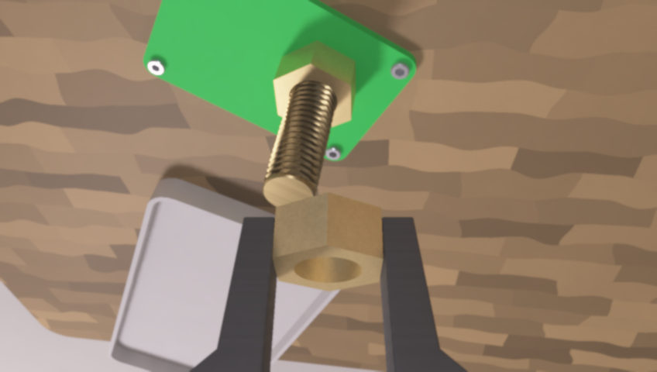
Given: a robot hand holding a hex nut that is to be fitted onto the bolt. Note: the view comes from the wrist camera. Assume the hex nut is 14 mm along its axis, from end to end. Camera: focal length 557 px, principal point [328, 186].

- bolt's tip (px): [288, 194]
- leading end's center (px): [329, 220]
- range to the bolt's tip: 16.0 cm
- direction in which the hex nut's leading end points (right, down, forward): [0.02, -0.86, 0.51]
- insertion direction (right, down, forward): [0.15, -0.73, 0.66]
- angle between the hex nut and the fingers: 12°
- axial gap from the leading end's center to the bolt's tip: 14.5 mm
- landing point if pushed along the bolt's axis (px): [336, 179]
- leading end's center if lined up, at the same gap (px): [277, 234]

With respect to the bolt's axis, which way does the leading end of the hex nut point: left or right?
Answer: left

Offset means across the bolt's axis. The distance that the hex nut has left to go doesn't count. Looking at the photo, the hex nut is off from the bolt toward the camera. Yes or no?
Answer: Yes

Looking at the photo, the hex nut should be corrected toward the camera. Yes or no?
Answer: No

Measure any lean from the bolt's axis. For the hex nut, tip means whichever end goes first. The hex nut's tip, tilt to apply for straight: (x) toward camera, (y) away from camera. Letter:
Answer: y
